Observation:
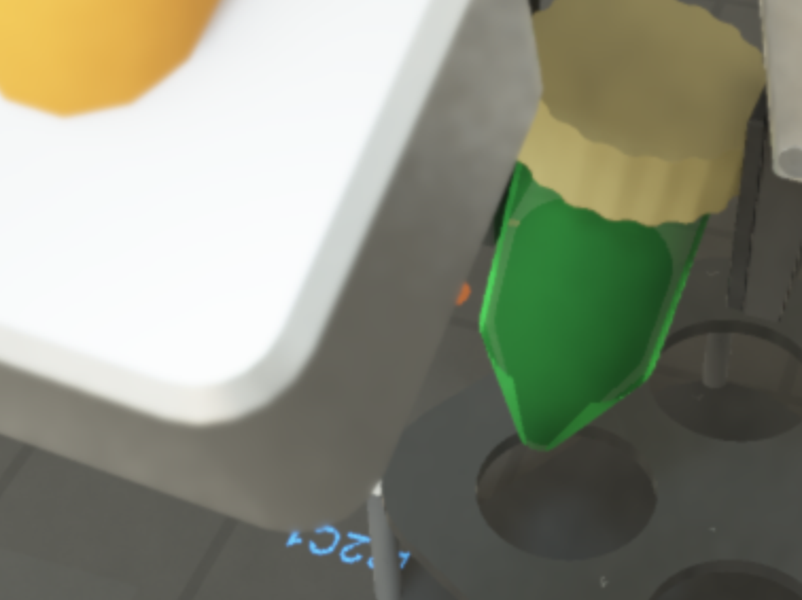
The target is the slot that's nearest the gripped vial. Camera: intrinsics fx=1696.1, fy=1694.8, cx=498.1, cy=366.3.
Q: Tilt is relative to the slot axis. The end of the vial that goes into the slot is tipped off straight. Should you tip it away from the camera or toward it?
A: toward

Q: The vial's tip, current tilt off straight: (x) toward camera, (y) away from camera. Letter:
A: y

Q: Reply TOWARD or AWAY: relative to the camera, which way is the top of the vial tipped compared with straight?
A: TOWARD

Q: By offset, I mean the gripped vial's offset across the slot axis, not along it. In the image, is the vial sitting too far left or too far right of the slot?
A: Left

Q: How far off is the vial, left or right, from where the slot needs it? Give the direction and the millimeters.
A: 5 mm left

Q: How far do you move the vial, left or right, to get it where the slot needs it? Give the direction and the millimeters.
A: 5 mm right

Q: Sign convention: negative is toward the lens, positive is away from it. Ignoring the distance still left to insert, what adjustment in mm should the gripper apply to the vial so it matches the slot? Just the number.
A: -1

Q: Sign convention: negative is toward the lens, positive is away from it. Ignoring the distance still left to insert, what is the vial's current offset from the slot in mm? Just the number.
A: 1

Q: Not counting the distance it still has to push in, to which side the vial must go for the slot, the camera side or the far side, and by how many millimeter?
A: To the camera side, 1 mm.

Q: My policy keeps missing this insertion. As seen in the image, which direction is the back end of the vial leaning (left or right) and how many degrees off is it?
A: Right, 10 degrees
